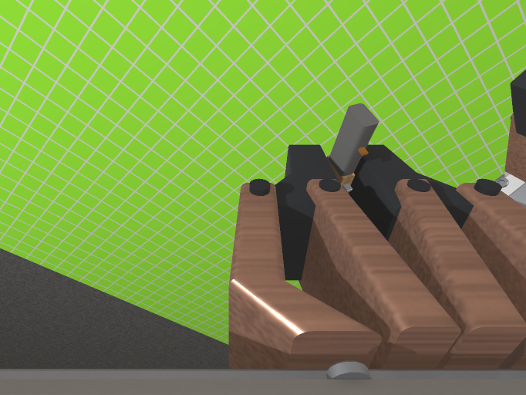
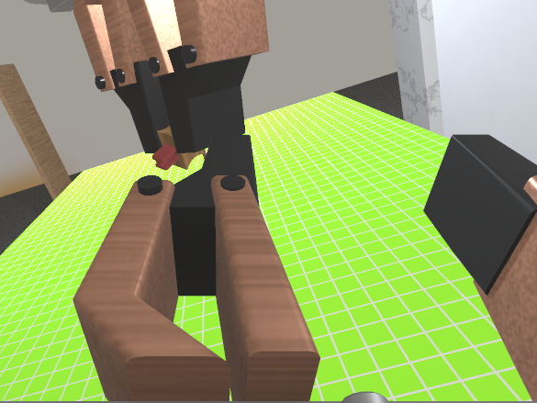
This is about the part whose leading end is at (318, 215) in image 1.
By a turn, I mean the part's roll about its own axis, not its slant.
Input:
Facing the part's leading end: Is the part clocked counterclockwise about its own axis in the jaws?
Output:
no
